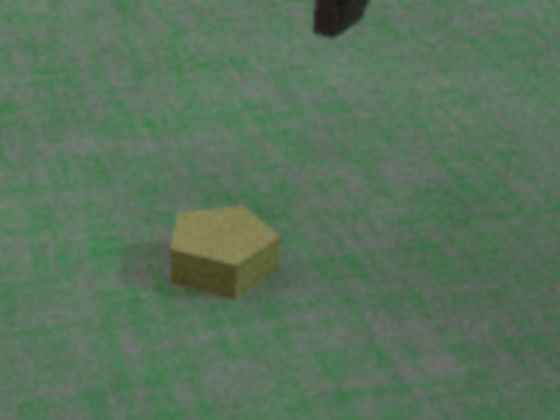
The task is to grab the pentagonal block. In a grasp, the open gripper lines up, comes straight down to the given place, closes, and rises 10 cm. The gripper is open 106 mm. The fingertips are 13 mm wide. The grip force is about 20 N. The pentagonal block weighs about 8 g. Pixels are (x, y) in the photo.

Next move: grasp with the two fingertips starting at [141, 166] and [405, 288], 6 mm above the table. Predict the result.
It slips out as the fingers close.
